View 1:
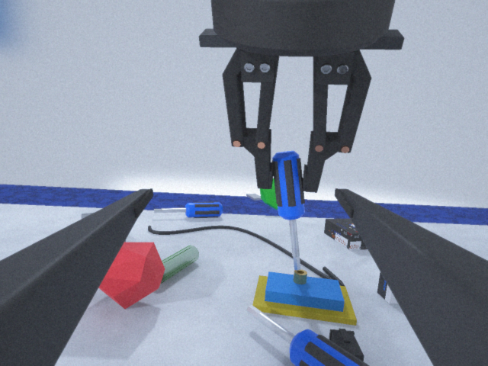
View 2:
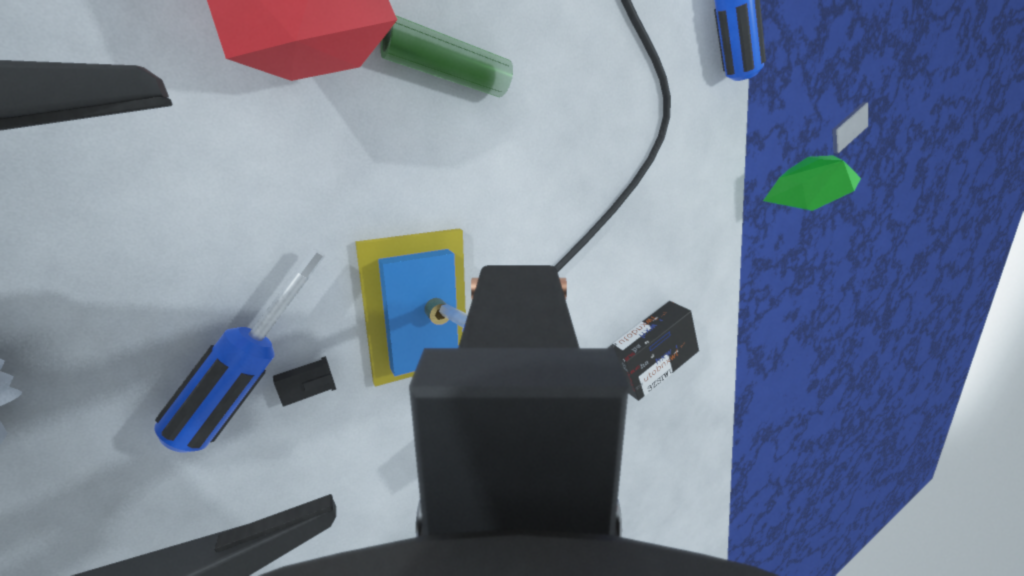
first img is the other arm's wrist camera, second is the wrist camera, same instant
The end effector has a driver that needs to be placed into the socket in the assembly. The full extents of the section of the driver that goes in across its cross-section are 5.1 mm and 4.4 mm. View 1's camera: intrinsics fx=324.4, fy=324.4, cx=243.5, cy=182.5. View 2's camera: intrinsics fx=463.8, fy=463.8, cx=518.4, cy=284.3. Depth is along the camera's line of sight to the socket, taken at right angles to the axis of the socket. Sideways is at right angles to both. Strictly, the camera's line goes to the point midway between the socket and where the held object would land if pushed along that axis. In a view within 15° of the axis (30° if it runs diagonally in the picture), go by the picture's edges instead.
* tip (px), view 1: (297, 269)
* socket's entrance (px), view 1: (300, 272)
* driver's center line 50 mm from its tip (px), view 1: (290, 200)
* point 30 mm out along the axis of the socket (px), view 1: (304, 231)
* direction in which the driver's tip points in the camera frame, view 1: [0.12, 0.98, 0.14]
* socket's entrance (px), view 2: (440, 314)
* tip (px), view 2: (444, 309)
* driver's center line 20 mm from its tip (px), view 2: (463, 319)
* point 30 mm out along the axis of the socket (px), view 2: (470, 345)
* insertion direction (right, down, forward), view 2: [-0.49, -0.33, 0.81]
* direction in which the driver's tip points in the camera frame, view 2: [-0.48, -0.14, 0.86]
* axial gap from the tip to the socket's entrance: 1.4 mm
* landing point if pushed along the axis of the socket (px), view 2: (443, 308)
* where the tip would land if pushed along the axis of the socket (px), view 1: (297, 270)
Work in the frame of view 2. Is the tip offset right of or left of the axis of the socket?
right
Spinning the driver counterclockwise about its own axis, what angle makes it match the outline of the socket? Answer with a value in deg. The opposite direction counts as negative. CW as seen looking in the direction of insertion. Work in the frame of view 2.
0
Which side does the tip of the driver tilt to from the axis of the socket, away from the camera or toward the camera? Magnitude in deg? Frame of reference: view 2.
away, 9°
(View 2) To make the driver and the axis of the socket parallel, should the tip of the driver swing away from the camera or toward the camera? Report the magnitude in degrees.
toward, 9°
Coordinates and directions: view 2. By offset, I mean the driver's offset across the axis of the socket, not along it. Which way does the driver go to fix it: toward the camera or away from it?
Away from the camera, 1.1 mm.
